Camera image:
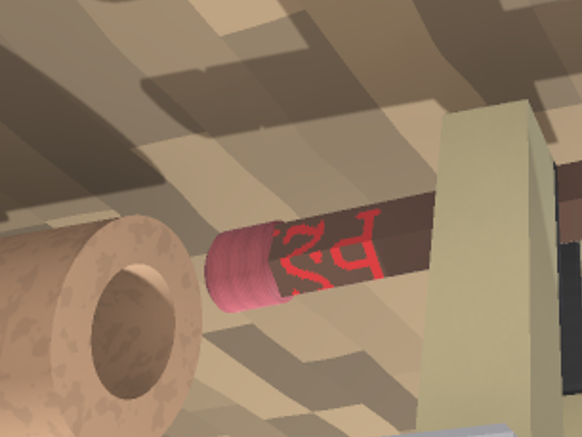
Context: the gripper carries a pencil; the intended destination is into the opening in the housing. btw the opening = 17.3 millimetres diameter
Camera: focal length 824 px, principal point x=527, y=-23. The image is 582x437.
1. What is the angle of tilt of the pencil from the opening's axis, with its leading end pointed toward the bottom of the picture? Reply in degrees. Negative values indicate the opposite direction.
2

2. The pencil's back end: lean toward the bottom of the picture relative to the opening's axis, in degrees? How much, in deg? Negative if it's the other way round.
-2

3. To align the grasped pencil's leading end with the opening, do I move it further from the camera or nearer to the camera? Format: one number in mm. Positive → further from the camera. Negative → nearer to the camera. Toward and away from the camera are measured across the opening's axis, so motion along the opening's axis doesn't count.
-2

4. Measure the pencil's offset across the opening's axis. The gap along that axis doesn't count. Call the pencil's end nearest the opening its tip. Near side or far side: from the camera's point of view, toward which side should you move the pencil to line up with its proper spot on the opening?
Near side

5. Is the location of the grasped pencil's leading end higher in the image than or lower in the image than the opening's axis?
higher

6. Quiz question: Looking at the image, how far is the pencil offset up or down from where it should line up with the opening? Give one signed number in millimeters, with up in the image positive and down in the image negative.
+6 mm

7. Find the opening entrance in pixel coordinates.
x=136, y=329

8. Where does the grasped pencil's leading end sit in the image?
x=223, y=272

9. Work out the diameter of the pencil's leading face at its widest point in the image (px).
67

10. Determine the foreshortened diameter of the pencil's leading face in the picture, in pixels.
36

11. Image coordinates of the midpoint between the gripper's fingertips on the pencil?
x=528, y=192

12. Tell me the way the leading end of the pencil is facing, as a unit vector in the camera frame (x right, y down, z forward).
[-0.96, 0.24, 0.16]

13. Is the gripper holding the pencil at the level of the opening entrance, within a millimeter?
no

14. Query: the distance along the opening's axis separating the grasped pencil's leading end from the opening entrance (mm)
12

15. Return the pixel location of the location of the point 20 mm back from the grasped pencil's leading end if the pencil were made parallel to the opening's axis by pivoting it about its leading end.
x=355, y=252

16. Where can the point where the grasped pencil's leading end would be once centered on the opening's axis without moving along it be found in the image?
x=214, y=318

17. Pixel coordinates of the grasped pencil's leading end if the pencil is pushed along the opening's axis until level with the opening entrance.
x=147, y=284
